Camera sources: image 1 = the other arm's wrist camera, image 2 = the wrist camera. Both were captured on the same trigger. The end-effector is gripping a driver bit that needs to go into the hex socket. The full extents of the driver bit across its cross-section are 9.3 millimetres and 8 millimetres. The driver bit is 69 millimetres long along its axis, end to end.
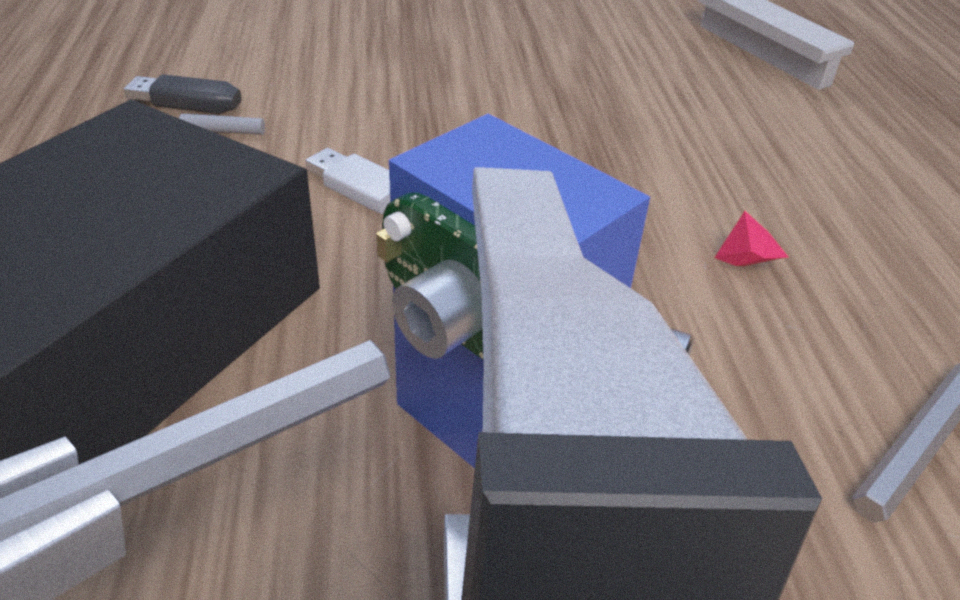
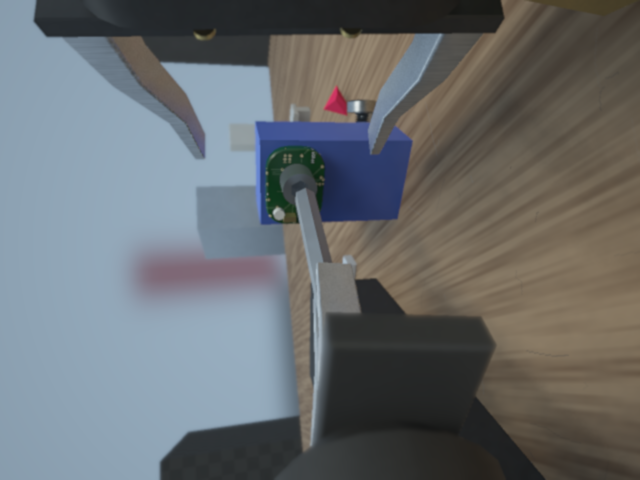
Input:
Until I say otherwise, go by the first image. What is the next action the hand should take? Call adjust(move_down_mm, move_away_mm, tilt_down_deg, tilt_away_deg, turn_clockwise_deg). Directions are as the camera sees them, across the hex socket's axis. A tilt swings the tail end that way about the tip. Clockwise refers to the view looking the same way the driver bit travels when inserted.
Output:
adjust(-2.3, 2.1, 8, -4, 0)
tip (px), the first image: (379, 361)
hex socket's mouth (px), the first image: (419, 322)
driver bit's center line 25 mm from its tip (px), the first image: (256, 416)
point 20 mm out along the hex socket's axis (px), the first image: (340, 372)
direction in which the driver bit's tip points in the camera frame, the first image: [0.80, -0.34, 0.49]
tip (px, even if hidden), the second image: (304, 196)
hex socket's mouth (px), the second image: (300, 189)
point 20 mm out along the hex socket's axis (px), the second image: (307, 209)
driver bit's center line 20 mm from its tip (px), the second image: (311, 224)
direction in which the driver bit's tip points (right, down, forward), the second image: [-0.17, -0.66, 0.73]
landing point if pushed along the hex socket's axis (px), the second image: (299, 183)
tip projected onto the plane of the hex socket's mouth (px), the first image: (429, 329)
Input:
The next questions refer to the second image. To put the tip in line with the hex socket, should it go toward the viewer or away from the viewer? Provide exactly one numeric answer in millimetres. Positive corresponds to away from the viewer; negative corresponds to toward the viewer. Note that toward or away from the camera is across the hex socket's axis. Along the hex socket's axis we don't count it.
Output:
3.0
